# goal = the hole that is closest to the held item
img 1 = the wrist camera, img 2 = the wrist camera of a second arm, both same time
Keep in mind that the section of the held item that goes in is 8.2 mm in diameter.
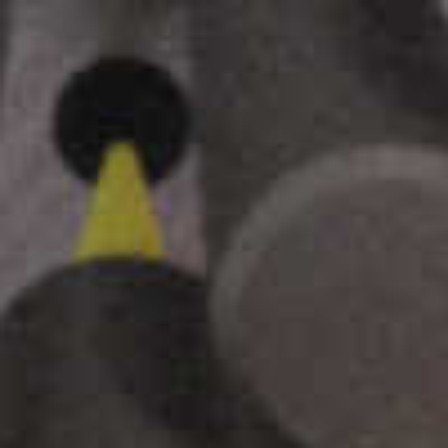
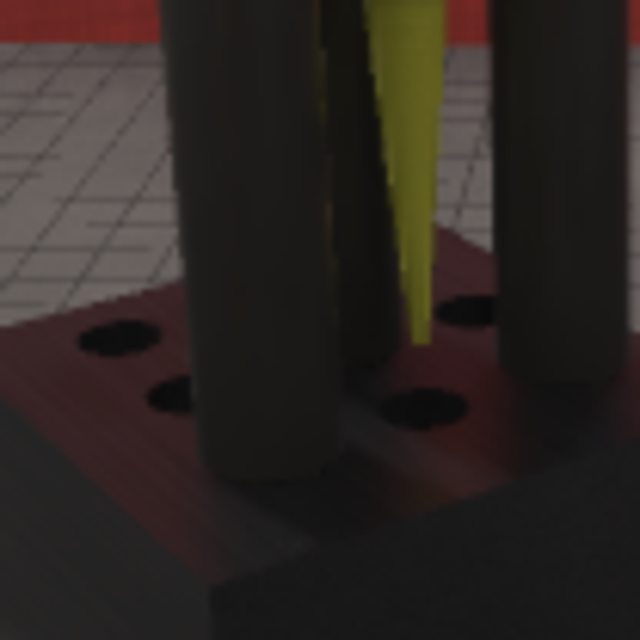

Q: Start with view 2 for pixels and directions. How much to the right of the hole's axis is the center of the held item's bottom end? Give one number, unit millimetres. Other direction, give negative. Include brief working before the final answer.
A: Tip at (419, 342), hole at (424, 408)
Gap along the axis ≈ 7.4 mm
Pushed straight in, it lands at (422, 408)
Its miss has a component of 1.7 px left
Scale that way ≈ 9.85 px/mm
Offset = 1.7 / 9.85 = 0.2 mm
=> -0.2
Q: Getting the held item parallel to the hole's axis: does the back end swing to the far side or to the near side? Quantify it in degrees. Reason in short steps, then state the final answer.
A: If it were straight, the held item would be seen about 65° from end-on
It's seen about 65° from end-on
Its back end leans 65 - 65 = 0°
=> 0°
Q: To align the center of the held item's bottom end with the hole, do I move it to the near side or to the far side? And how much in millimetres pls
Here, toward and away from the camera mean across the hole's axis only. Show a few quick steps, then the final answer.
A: View 2: tip at (419, 342), hole at (424, 408)
View 1: tip at (121, 156), hole at (122, 124)
Let g be the gap along the axis, d the offset away from view 2's camera, and s the offset to the right in view 2
s ≈ -0.2 mm
In view 2 it looks 6.6 mm out along the axis: 0.9 g + 0.44 d = 6.6
In view 1 it looks -0.1 mm across the axis (right is positive): 0.93 d + 0.37 s = -0.1
Solving: g = 7.3 mm, d = 0.0 mm
=> 0.0 mm
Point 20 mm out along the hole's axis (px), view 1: (123, 223)
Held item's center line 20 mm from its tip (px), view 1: (121, 264)
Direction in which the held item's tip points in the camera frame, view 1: [-0.01, -0.22, 0.98]
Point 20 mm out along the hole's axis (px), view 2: (416, 226)
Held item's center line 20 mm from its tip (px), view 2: (412, 155)
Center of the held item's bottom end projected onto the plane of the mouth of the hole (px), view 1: (121, 122)
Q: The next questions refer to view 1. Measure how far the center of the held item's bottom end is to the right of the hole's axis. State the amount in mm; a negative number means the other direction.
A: -0.1
